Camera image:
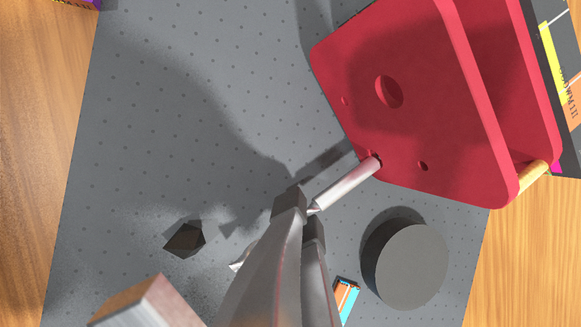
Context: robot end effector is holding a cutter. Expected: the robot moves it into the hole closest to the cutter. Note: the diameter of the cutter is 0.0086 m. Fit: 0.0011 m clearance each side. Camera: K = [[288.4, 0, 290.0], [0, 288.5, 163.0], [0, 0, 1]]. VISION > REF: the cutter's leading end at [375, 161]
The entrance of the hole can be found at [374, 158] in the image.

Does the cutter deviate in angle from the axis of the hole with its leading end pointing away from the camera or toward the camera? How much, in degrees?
0 degrees
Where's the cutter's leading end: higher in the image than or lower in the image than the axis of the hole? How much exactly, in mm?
lower, 1.7 mm
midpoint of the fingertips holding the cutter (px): [299, 212]
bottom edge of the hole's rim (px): [380, 166]
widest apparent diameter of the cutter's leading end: 13 px
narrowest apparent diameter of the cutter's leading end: 6 px
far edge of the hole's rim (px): [370, 161]
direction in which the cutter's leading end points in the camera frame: [0.81, -0.55, 0.21]
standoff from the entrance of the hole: 1.0 mm
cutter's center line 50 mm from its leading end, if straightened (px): [302, 215]
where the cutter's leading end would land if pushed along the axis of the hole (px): [376, 160]
